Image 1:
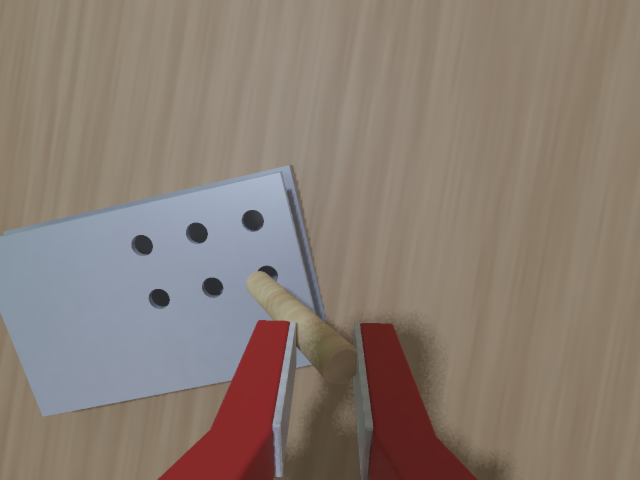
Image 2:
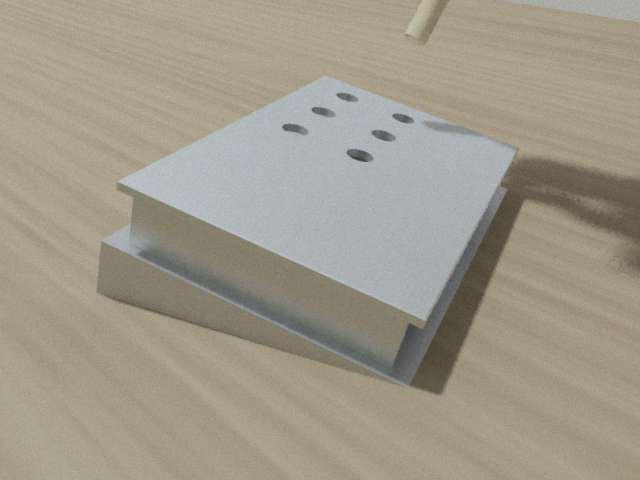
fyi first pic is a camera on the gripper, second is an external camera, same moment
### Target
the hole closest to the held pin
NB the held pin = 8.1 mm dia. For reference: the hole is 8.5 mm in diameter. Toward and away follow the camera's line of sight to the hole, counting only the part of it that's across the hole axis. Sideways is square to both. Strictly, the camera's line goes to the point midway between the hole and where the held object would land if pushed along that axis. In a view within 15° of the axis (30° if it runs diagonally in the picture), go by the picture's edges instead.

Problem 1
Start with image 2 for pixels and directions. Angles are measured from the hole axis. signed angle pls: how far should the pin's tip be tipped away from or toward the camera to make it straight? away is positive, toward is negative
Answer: +25°
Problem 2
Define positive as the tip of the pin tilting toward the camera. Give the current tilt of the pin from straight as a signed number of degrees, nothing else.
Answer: 25
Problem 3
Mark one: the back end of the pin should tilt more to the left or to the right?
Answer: left
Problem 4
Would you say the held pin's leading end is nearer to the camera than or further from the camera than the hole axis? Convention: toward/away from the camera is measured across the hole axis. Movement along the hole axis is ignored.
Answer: further
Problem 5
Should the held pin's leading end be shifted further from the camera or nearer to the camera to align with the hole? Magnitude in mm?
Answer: nearer, 3.7 mm
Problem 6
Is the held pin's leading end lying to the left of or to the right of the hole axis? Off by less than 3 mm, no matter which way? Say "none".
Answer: left
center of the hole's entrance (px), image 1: (267, 276)
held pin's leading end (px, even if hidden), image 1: (257, 283)
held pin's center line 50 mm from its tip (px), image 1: (330, 353)
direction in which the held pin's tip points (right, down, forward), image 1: [-0.43, -0.17, 0.89]
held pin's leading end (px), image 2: (413, 41)
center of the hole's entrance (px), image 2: (403, 118)
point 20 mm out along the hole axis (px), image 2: (420, 64)
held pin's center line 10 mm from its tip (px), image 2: (428, 14)
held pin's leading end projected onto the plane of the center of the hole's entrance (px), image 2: (392, 111)
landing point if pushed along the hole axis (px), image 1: (270, 262)
